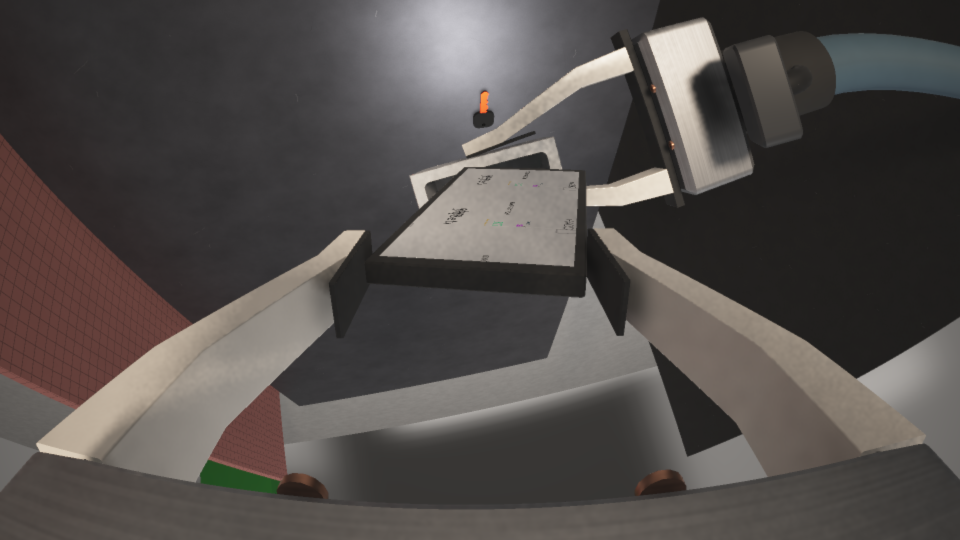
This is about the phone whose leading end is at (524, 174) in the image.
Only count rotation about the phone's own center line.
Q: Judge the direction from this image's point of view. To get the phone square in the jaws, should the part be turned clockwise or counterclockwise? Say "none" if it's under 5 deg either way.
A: none
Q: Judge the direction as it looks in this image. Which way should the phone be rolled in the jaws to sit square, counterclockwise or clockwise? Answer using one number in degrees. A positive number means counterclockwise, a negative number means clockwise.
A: -1
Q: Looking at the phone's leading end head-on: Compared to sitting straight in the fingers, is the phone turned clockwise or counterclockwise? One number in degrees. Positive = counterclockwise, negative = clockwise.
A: -1
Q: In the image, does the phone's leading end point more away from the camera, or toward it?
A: away
